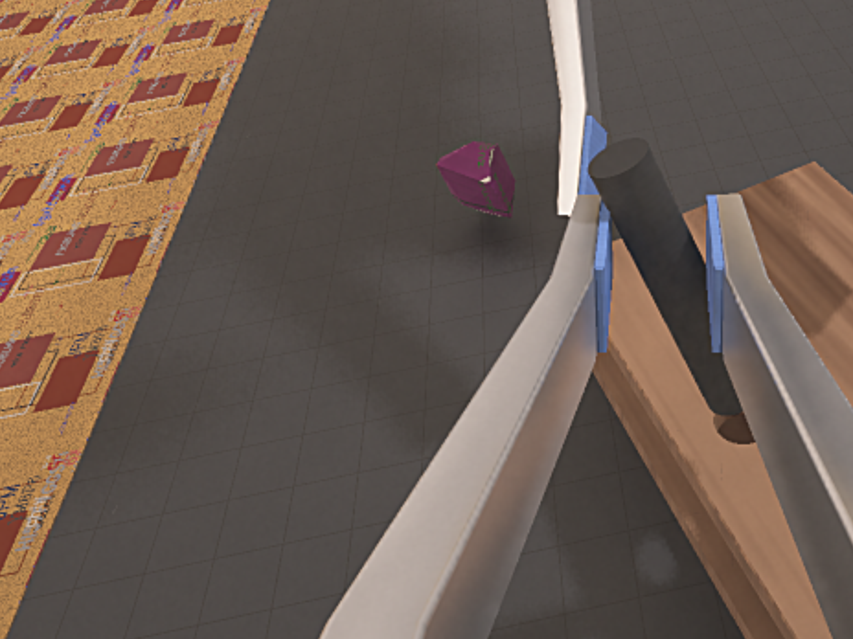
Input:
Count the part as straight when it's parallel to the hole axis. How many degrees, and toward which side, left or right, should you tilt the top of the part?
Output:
16 degrees, right
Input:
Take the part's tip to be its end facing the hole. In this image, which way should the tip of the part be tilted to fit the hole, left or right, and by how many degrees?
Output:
Left, 16 degrees
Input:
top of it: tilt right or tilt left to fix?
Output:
right
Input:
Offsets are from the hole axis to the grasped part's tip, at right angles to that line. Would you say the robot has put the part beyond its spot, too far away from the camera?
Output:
No
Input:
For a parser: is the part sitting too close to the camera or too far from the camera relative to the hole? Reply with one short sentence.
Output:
It is too close to the camera.
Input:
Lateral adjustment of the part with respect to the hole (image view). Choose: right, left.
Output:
Right
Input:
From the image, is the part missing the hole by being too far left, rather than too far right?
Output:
Yes
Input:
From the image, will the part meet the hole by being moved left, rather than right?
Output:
No
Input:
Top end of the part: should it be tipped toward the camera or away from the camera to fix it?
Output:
toward
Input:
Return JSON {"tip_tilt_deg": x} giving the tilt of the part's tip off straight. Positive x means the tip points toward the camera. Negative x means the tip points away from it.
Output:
{"tip_tilt_deg": 5}
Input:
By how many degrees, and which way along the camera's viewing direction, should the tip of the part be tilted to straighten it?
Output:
5° away from the camera
